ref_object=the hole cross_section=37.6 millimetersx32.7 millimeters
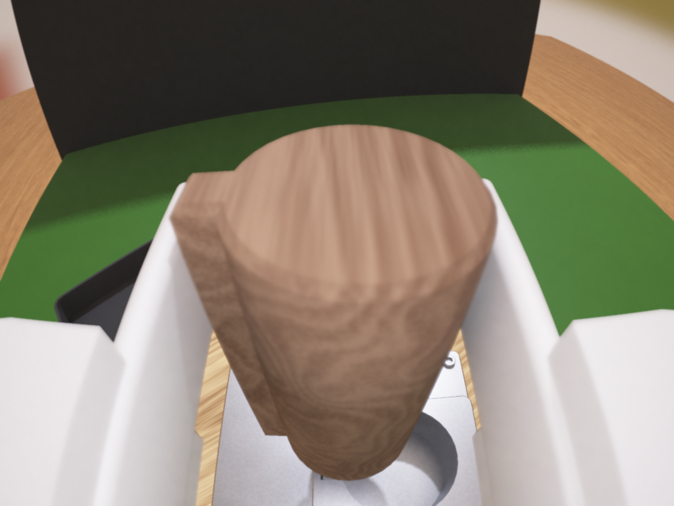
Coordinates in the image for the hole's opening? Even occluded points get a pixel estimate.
[399, 460]

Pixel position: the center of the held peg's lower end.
[347, 423]

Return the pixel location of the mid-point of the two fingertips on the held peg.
[335, 227]

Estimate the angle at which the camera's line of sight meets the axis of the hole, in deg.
17

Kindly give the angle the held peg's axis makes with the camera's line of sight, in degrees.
20

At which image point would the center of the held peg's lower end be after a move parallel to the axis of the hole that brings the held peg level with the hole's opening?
[347, 436]

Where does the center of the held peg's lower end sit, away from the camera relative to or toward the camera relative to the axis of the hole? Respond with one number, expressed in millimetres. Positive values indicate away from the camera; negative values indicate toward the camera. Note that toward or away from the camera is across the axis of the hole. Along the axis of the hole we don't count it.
3.2

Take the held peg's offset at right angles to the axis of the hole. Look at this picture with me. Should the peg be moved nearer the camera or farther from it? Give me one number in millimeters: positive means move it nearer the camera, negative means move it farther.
+3.2 mm

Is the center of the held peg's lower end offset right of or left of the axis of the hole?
Left

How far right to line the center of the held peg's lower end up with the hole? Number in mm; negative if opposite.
15.7
